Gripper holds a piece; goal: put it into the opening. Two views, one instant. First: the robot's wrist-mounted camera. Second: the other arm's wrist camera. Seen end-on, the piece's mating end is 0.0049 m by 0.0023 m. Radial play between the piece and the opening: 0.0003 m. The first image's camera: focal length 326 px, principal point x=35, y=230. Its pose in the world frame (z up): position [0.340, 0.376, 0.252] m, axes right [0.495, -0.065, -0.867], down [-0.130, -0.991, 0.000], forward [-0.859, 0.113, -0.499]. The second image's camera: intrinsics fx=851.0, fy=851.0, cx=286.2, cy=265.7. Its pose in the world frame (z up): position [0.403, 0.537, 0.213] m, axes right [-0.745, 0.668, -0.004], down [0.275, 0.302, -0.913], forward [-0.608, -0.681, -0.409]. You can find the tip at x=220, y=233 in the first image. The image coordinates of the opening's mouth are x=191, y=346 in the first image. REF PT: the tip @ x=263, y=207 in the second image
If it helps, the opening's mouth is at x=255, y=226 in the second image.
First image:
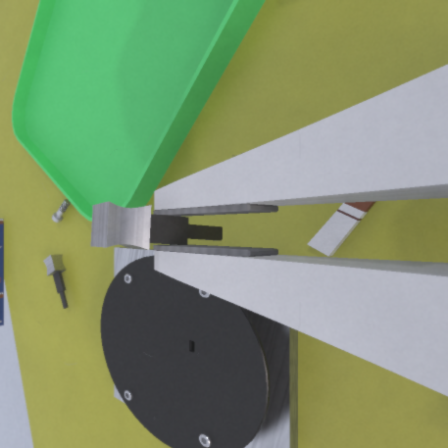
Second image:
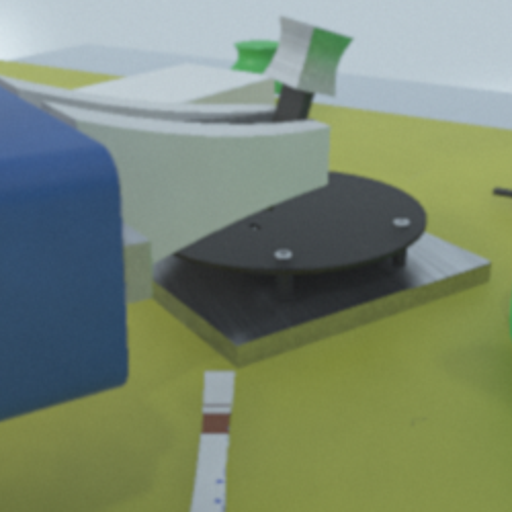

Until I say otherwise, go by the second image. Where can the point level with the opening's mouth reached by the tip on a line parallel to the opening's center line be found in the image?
x=265, y=312
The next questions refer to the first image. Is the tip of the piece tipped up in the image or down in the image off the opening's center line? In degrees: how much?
Down, 9°
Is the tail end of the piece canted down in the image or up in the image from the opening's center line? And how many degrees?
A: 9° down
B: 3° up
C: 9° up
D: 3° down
C
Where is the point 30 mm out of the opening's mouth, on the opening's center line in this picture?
x=148, y=358
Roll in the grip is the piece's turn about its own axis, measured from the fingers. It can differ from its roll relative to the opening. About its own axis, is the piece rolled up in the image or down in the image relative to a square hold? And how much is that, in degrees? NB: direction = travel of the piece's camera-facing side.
Up, 1°
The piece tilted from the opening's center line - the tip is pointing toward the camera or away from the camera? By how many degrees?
Toward, 16°
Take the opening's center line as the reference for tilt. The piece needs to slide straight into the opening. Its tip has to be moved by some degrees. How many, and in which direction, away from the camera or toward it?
16 degrees, away from the camera.
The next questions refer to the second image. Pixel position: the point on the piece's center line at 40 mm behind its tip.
x=310, y=49
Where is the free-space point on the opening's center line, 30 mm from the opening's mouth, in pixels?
x=253, y=138
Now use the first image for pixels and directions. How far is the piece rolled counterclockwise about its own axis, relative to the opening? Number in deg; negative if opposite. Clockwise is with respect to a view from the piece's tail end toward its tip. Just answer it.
0
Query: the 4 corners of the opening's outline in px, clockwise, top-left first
x=189, y=339, x=194, y=341, x=194, y=352, x=189, y=351
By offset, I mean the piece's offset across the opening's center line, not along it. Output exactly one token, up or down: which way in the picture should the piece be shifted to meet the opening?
down
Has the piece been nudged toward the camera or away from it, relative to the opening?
Toward it
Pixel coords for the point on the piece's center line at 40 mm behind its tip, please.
x=114, y=226
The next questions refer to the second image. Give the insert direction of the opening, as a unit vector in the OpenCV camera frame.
[0.00, 0.91, 0.41]
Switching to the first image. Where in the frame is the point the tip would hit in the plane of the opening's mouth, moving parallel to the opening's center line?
x=263, y=233
